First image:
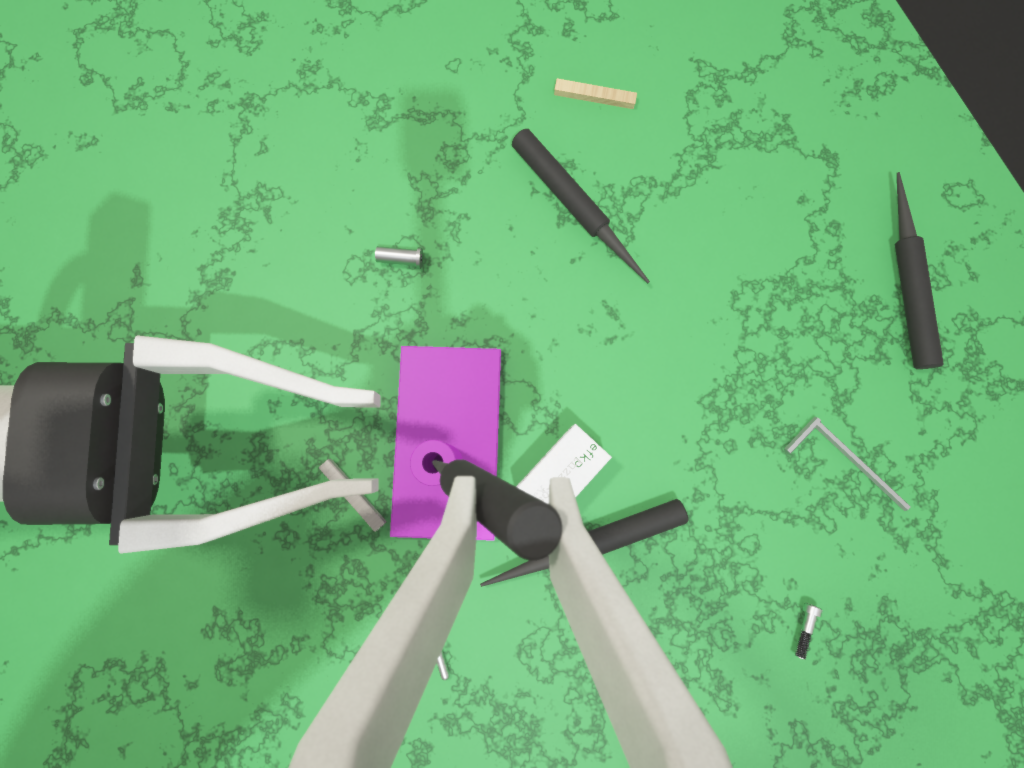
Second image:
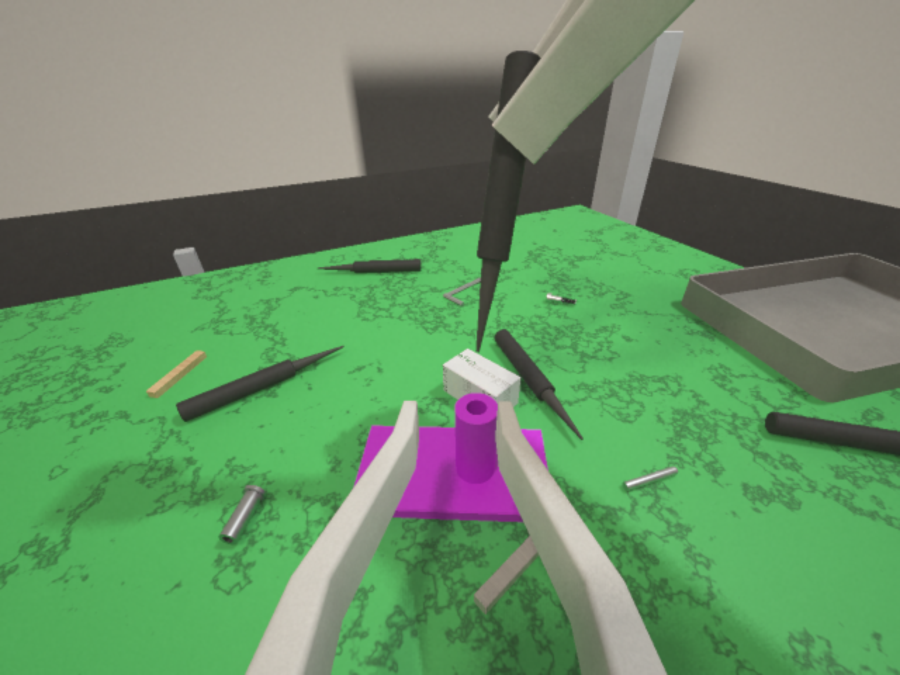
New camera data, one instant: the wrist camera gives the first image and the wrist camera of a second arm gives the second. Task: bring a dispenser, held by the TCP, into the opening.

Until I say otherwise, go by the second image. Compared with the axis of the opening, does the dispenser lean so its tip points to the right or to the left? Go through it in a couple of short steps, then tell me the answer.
Tip at [477, 351]
50 mm back along its center line: [494, 242]
If it were straight, that would be at [479, 250]
The difference has a component of 15.7 px to the right
At about 2.44 px/mm, that's 15.7 / 2.44 = 6.4 mm
Its tail end leans asin(6.4 / 50) = 7° that way, so its tip points to the left
Final answer: left

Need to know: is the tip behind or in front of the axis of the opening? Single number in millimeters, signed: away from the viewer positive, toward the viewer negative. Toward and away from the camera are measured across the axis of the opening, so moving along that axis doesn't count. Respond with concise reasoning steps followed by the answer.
Tip at [477, 351], opening at [476, 407]
Gap along the axis ≈ 31.2 mm
Pushed straight in, it lands at [476, 400]
Its miss has a component of 6.6 px away from the viewer
Scale that way ≈ 1.4 px/mm
Offset = 6.6 / 1.4 = 4.7 mm
Final answer: +4.7

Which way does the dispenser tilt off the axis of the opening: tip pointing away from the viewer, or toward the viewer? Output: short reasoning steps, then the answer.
If it were straight, the dispenser would be seen about 53° from end-on
It's seen about 73° from end-on
Its tail end leans 73 - 53 = 20° away from the viewer, so its tip points toward the viewer
Final answer: toward

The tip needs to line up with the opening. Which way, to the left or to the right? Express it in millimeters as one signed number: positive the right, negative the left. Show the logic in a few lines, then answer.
Tip at [477, 351], opening at [476, 407]
Gap along the axis ≈ 31.2 mm
Pushed straight in, it lands at [476, 400]
Its miss has a component of 0.4 px to the left
Scale that way ≈ 1.98 px/mm
Offset = 0.4 / 1.98 = 0.2 mm
Final answer: +0.2
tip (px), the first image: [434, 462]
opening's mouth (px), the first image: [432, 462]
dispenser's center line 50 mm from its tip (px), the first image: [463, 482]
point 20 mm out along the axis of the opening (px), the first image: [427, 462]
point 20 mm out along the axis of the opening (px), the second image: [477, 376]
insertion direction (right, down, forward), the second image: [0.02, 0.82, 0.57]
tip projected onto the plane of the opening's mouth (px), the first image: [442, 462]
